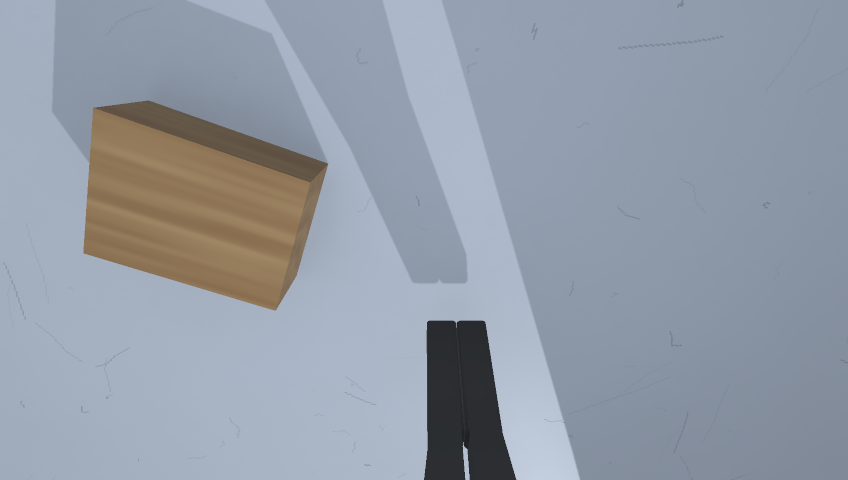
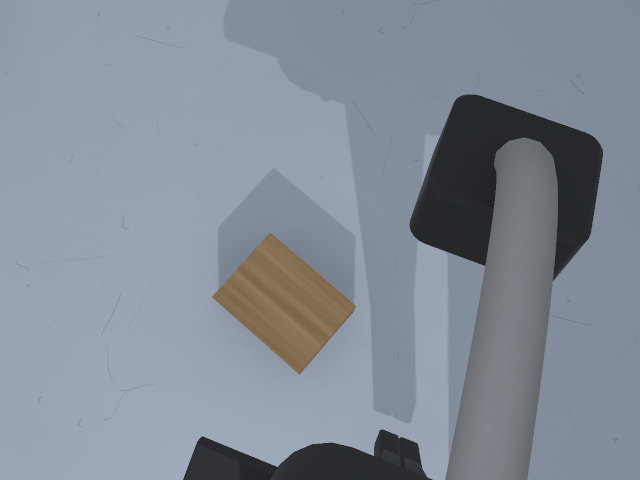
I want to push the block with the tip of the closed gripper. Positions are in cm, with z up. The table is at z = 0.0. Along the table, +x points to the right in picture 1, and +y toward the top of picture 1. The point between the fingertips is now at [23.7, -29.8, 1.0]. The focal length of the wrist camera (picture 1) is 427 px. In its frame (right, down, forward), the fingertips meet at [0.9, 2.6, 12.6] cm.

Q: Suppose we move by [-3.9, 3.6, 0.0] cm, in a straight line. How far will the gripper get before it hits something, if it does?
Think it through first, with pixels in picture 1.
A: Path of the gripper's tip: [455, 329] to [308, 212]
Height above the table: 1.0 cm to 1.0 cm
After 4.5 cm, a finger hits the block at [303, 224].
Answer: About 4.5 cm
